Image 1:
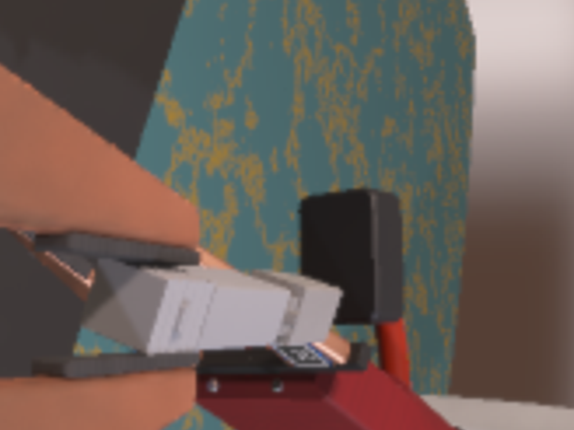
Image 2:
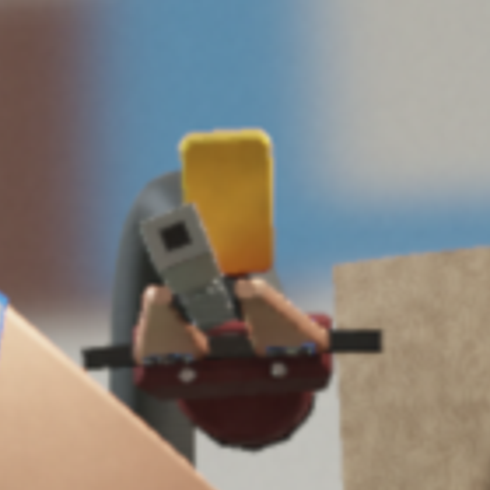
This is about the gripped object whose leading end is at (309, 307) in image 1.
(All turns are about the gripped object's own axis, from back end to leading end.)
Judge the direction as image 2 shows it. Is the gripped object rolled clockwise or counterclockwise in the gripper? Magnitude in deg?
Counterclockwise, 18 deg

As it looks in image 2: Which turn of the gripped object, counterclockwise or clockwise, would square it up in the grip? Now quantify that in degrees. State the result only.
Clockwise, 18 deg

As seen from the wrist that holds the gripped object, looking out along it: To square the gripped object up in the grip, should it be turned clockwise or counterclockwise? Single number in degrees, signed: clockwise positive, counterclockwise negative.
-18
